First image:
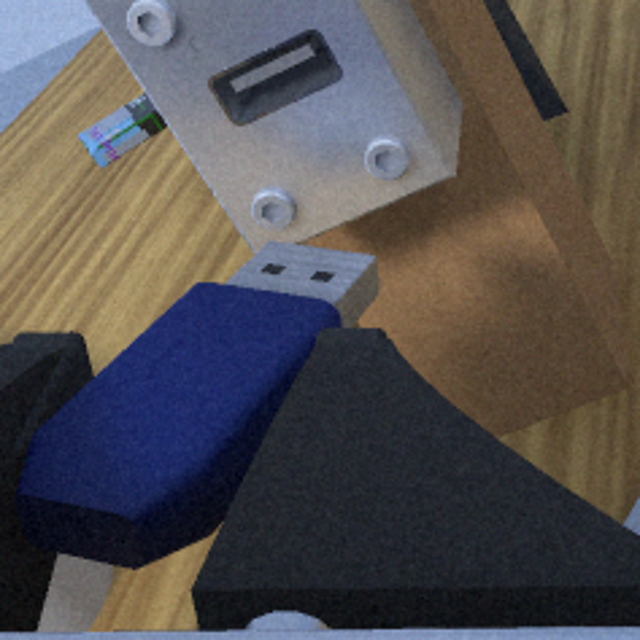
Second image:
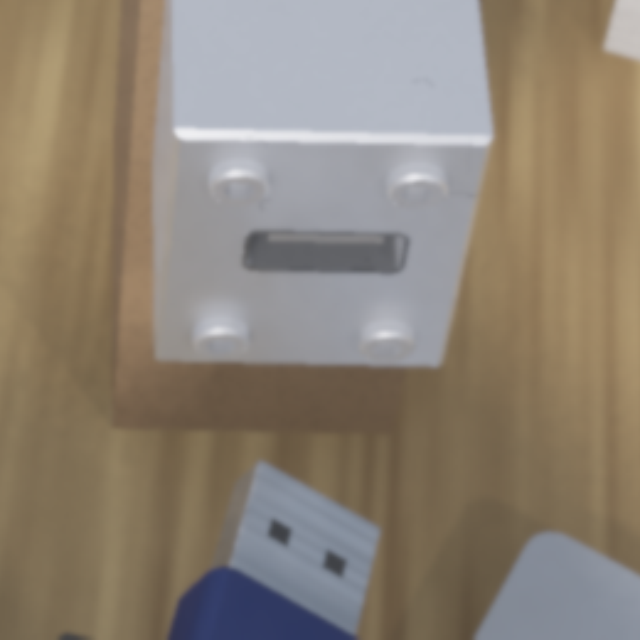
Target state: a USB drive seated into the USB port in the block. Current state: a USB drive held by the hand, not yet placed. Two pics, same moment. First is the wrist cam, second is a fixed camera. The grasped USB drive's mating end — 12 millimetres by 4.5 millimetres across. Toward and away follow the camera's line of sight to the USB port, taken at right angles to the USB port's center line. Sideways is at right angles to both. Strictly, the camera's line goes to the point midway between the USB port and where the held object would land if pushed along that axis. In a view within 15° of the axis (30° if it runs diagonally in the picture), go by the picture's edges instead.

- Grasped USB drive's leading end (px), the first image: (324, 266)
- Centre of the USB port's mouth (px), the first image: (275, 78)
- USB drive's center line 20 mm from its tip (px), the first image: (229, 368)
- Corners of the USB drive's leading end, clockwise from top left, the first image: (268, 239), (377, 254), (381, 294), (274, 277)
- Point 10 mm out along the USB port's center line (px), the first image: (259, 116)
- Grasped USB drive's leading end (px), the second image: (308, 504)
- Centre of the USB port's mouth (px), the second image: (325, 251)
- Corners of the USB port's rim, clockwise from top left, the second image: (251, 232), (405, 235), (398, 270), (246, 267)
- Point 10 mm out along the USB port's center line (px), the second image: (331, 357)
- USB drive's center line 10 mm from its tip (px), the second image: (282, 603)
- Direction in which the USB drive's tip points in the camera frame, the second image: [0.26, -0.58, 0.77]
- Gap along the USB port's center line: 15 mm
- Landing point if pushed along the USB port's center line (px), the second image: (300, 349)
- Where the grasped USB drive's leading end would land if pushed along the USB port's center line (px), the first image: (341, 201)
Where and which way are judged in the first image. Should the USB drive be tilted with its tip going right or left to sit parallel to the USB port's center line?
Left
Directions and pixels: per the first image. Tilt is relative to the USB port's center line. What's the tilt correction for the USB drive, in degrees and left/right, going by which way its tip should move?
16° left
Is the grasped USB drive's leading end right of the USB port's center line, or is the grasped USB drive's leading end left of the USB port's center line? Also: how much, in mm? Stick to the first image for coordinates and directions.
11 mm right
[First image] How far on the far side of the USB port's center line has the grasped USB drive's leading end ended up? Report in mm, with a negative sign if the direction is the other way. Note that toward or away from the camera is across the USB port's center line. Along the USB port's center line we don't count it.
+11
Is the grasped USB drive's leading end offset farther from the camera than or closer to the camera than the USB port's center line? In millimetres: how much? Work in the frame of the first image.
11 mm farther
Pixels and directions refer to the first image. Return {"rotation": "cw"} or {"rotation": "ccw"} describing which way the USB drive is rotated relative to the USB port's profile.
{"rotation": "cw"}
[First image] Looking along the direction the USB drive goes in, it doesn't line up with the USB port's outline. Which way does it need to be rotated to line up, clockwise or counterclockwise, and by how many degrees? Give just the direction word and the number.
counterclockwise 25
